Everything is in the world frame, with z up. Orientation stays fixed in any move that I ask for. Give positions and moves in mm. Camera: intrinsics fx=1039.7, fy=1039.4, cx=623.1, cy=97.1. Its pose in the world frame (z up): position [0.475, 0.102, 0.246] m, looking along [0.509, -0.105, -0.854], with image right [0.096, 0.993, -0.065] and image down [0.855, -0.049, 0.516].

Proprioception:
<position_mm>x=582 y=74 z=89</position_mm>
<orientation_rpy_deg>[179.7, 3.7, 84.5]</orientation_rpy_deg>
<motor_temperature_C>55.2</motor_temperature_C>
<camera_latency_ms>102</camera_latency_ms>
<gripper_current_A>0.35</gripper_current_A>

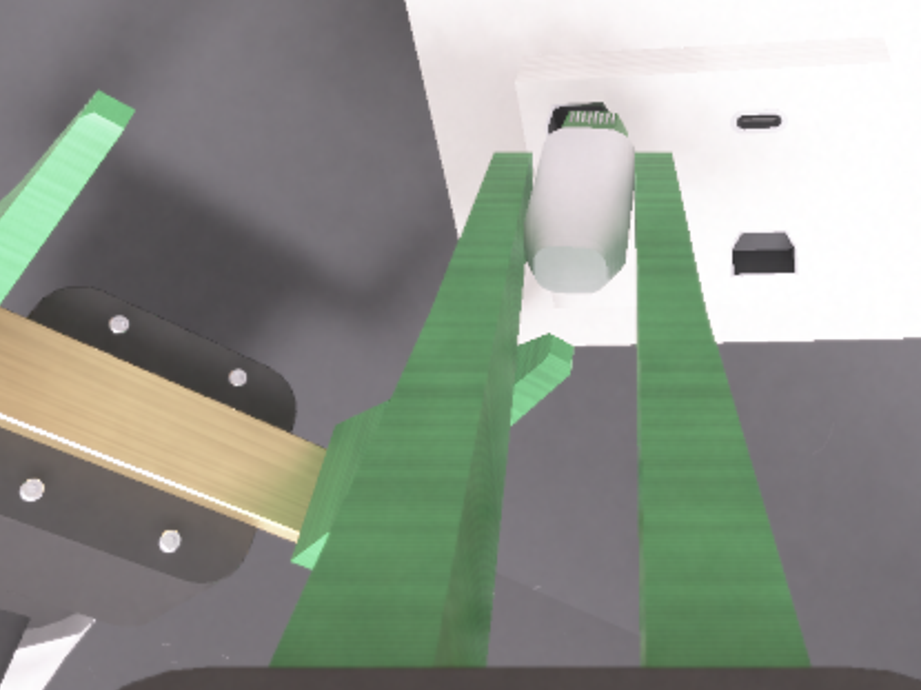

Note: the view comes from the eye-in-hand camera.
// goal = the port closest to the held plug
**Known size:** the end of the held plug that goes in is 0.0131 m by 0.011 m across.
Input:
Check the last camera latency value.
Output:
102 ms
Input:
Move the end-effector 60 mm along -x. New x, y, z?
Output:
x=522 y=74 z=89
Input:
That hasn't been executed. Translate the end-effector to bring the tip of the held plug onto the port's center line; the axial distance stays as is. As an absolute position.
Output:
x=585 y=70 z=89
